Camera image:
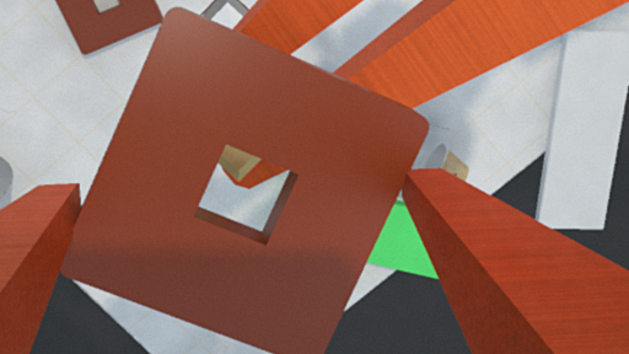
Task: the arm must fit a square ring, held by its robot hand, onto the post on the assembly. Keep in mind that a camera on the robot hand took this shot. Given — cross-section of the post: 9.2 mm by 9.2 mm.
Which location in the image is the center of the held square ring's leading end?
[242, 183]
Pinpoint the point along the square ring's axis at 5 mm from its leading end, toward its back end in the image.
[245, 192]
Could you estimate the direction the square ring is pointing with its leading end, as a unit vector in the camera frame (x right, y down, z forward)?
[-0.12, -0.16, 0.98]
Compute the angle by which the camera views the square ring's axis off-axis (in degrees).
17
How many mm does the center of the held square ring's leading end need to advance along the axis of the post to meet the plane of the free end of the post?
10.7 mm
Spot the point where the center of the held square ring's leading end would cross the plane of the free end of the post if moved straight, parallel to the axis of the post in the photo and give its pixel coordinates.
[240, 159]
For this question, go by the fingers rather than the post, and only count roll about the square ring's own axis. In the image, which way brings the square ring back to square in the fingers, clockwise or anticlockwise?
anticlockwise
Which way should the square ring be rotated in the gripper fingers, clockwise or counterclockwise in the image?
Counterclockwise
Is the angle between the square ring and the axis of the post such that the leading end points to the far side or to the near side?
far side
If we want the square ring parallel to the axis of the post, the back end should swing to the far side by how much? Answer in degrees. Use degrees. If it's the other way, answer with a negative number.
7
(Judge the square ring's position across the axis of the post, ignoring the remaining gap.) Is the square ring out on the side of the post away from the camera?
Yes
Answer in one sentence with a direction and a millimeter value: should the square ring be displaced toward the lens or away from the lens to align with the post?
It should be displaced 1.6 mm toward the lens.
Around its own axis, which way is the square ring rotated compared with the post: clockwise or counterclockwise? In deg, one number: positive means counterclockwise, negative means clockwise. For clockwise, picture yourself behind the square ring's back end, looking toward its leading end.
19
